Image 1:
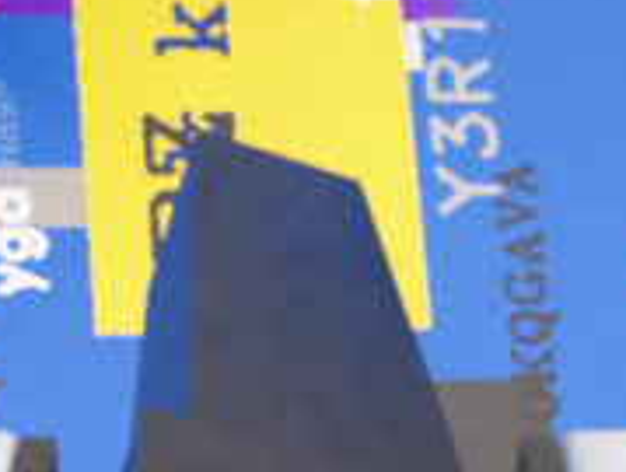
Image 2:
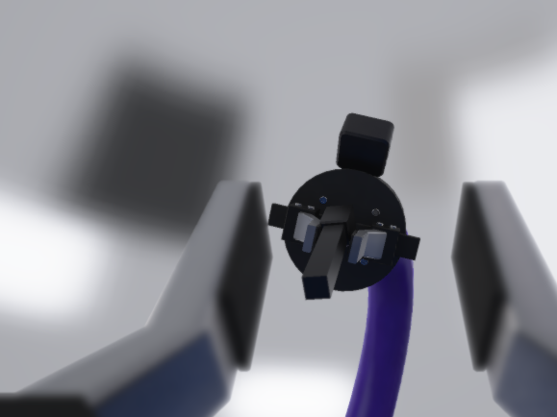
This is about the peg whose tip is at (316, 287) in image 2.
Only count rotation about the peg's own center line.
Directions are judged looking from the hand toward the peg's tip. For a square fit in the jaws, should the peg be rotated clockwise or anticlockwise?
Anticlockwise

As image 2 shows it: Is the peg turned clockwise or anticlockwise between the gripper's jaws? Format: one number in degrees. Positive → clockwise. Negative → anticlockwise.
-18

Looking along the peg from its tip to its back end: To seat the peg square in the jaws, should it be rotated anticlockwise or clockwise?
Clockwise
